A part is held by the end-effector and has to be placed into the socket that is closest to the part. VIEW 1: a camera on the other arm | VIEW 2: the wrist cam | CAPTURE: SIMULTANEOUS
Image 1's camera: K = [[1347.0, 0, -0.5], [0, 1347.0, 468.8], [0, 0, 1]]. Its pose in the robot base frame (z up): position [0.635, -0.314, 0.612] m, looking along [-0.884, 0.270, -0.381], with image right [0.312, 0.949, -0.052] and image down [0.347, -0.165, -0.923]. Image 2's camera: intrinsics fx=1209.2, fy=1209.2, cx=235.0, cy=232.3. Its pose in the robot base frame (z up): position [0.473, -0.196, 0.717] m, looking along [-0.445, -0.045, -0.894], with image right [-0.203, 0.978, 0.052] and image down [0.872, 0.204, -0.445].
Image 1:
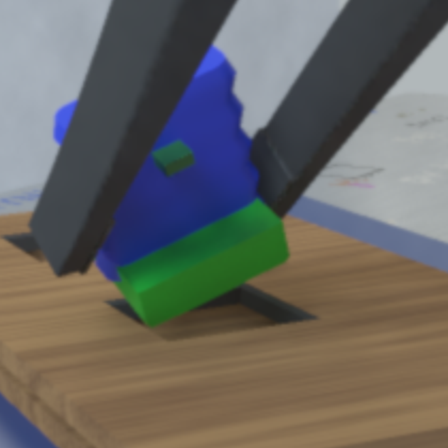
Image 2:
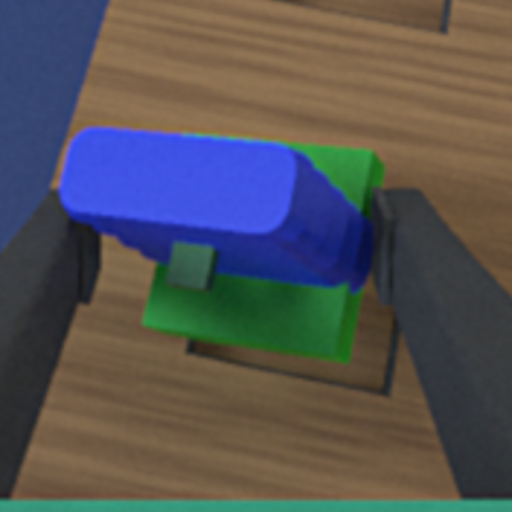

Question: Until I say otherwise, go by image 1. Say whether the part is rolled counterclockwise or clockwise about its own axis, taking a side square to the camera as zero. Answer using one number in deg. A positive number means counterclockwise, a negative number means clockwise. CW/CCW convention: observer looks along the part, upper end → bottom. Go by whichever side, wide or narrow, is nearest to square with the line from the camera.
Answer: 17

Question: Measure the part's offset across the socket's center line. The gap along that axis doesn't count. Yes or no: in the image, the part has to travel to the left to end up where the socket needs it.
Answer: No

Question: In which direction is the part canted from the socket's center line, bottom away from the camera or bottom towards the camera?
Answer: Away

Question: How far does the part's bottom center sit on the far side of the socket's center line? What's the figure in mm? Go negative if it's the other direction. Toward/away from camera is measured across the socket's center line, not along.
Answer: -4

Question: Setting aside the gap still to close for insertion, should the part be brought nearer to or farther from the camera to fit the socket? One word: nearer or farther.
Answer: farther

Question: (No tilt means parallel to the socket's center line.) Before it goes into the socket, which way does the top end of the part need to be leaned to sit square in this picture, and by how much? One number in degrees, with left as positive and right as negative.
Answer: -12°

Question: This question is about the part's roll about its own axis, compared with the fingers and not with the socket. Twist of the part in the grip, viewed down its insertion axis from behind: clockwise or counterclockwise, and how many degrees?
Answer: Clockwise 12°

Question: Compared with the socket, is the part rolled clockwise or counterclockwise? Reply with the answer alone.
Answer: Clockwise
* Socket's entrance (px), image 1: [207, 309]
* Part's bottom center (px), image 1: [186, 260]
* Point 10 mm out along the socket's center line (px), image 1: [208, 262]
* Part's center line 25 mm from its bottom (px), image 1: [158, 157]
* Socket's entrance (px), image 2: [305, 281]
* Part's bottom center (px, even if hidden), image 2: [276, 254]
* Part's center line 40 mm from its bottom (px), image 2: [174, 179]
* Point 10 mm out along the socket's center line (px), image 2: [312, 256]
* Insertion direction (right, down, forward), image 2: [-0.05, 0.44, 0.89]
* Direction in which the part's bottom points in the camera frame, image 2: [0.35, 0.26, 0.90]
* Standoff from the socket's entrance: 12 mm
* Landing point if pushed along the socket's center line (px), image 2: [270, 283]
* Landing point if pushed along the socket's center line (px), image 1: [186, 315]

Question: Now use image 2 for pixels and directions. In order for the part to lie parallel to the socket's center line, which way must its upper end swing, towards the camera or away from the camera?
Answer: Away

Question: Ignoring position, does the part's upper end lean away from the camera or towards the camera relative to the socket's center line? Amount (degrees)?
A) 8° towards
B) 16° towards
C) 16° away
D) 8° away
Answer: B

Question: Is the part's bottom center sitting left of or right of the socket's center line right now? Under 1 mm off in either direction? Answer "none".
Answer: Left

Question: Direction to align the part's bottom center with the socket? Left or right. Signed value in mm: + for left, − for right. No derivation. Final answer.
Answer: -6
